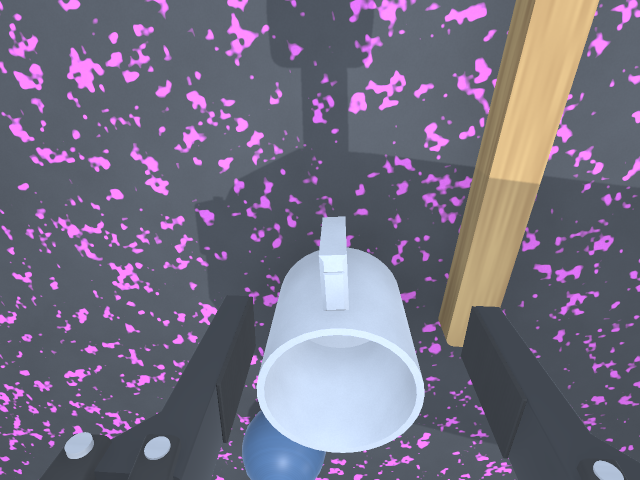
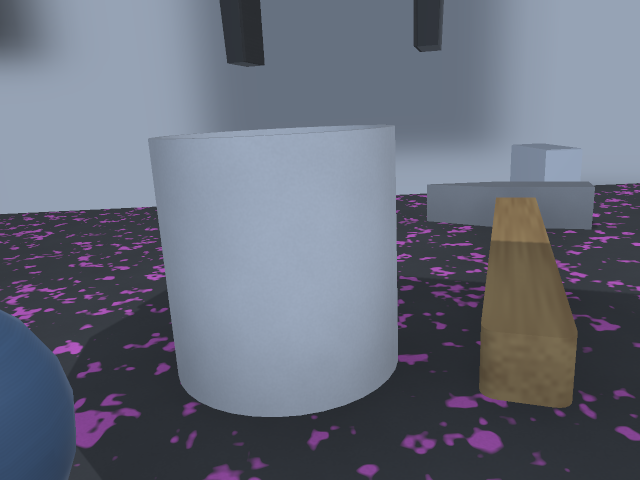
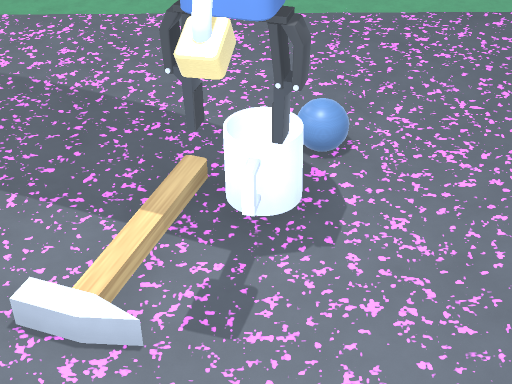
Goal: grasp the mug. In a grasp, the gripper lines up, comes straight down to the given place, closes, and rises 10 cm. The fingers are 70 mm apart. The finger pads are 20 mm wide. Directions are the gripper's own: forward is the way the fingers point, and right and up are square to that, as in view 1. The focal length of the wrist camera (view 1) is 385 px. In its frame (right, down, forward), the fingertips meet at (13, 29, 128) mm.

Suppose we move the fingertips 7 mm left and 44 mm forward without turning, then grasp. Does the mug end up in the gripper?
Yes.

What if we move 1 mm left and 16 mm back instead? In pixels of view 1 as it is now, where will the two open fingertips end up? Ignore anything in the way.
(239, 355) and (478, 366)

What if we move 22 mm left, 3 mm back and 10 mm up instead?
(182, 299) and (403, 309)

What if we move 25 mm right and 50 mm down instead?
(325, 429) and (508, 439)

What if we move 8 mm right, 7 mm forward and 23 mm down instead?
(283, 360) and (472, 369)
